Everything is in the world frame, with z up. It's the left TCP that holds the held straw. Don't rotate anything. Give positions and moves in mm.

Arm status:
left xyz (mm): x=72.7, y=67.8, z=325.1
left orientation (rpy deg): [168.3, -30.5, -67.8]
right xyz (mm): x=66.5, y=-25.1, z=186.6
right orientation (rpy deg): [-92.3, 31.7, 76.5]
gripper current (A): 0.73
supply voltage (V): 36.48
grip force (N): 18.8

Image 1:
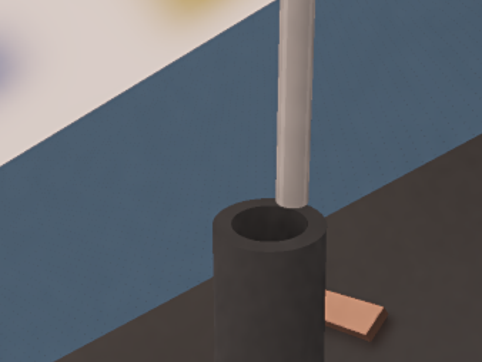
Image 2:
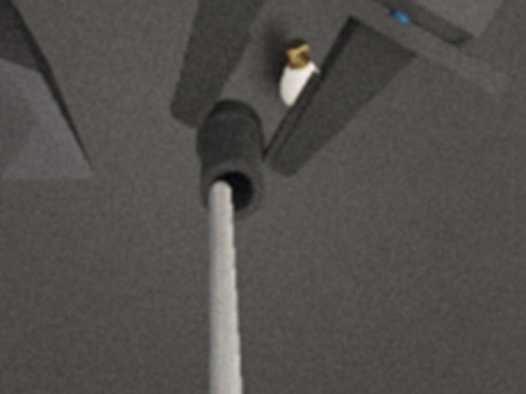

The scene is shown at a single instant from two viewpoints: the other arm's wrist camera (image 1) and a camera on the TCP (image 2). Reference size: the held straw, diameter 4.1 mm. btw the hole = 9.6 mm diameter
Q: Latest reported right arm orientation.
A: [-92.3, 31.7, 76.5]

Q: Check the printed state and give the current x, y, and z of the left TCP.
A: x=72.7, y=67.8, z=325.1
